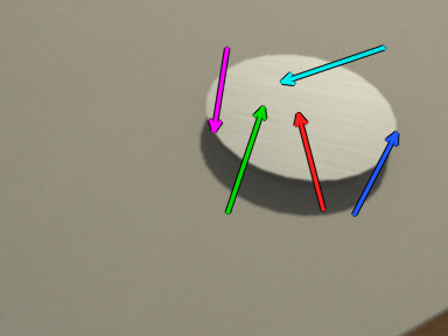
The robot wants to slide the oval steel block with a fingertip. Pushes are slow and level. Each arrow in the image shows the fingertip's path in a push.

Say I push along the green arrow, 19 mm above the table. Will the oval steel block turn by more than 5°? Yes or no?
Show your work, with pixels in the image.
The push goes from [227, 212] to [262, 108].
In the image, it goes mostly up.
The center of mass is at [300, 121].
The push's line passes left of the center of mass.
Pushing up, left of the center of mass, turns it clockwise.
Answer: Yes
